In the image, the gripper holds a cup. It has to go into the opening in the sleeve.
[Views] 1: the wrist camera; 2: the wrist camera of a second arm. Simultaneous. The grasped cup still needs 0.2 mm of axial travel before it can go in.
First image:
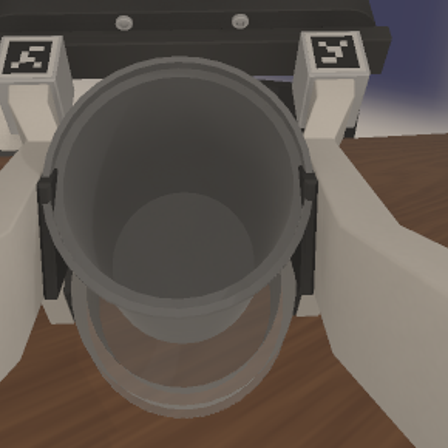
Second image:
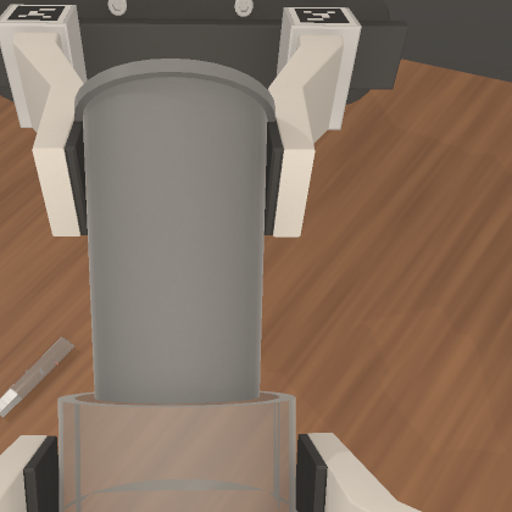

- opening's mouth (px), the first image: (184, 278)
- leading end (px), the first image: (183, 262)
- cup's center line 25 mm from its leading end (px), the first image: (181, 229)
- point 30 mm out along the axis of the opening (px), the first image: (181, 241)
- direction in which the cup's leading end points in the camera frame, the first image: [-0.02, 0.50, 0.87]
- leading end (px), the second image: (177, 396)
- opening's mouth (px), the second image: (178, 396)
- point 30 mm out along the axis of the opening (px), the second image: (177, 243)
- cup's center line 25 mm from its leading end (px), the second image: (176, 265)
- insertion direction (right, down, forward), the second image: [0.00, 1.00, 0.03]
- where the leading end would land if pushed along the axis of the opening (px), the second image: (177, 397)
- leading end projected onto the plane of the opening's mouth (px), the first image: (183, 262)
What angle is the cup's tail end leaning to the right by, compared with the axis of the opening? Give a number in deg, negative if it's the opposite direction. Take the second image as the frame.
0
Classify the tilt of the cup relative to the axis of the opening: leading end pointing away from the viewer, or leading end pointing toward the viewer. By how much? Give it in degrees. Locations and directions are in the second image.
0°
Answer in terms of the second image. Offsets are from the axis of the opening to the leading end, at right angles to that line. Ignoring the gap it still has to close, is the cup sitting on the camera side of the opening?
Yes
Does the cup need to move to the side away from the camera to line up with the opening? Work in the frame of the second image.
Yes
